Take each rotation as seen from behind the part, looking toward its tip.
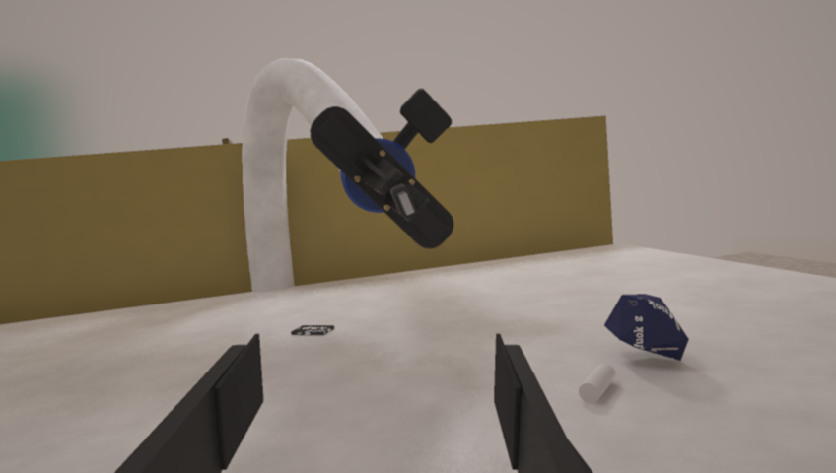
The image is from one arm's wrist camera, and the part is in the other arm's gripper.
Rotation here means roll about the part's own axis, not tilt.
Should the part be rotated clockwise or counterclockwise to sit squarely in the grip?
Clockwise
